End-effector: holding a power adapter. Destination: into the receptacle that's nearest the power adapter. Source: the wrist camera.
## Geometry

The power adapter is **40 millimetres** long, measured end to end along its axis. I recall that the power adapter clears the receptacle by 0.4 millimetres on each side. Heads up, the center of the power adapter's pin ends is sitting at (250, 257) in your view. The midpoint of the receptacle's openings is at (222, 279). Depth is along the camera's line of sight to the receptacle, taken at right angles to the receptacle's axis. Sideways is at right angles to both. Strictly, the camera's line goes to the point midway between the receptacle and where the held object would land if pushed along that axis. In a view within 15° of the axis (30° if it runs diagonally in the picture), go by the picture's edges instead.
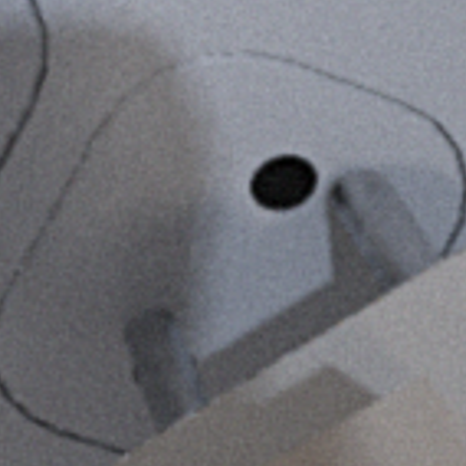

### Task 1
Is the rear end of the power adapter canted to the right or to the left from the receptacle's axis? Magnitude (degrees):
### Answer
2° right
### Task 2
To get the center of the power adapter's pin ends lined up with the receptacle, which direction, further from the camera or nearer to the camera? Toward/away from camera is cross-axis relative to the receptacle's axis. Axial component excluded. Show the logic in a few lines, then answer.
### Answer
Tip at (250, 257), receptacle at (222, 279)
Gap along the axis ≈ 1.3 mm
Pushed straight in, it lands at (245, 247)
Its miss has a component of 21.1 px nearer to the camera
Scale that way ≈ 10.44 px/mm
Offset = 21.1 / 10.44 = 2.0 mm
Answer: further
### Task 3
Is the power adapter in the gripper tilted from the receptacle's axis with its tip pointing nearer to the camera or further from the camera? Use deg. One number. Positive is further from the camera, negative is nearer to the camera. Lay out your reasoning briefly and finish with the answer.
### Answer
If it were straight, the power adapter would be seen about 39° from end-on
It's seen about 45° from end-on
Its rear end leans 45 - 39 = 6° further from the camera, so its tip points nearer to the camera
Answer: -6
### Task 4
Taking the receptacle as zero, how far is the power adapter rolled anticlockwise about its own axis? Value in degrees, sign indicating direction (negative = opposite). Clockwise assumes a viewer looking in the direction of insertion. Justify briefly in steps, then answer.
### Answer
Across its tip, its midline runs from (126, 338) to (382, 172)
Matched to the receptacle, that would run from (176, 364) to (332, 140)
So it's rolled about 27° clockwise
Answer: -27
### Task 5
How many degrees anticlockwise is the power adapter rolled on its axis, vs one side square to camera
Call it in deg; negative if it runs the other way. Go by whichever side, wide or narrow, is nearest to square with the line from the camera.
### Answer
12
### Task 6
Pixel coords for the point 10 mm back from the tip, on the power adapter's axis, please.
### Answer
(297, 351)
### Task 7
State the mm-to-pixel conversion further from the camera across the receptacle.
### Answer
10.3
